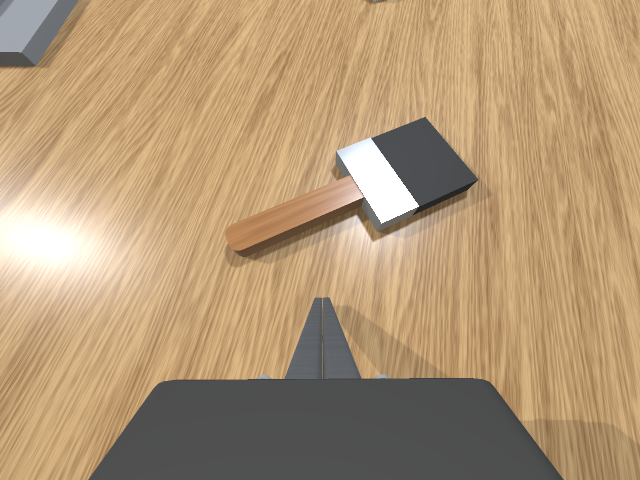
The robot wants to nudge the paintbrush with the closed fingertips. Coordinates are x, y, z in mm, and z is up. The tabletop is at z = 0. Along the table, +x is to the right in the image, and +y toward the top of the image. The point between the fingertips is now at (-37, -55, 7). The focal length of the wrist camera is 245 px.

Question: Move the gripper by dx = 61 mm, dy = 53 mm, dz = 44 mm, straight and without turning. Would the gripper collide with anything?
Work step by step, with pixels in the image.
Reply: Path of the gripper's tip: (322, 300) to (457, 166)
Height above the table: 7 mm to 52 mm
Nothing is in the way.
Answer: No.
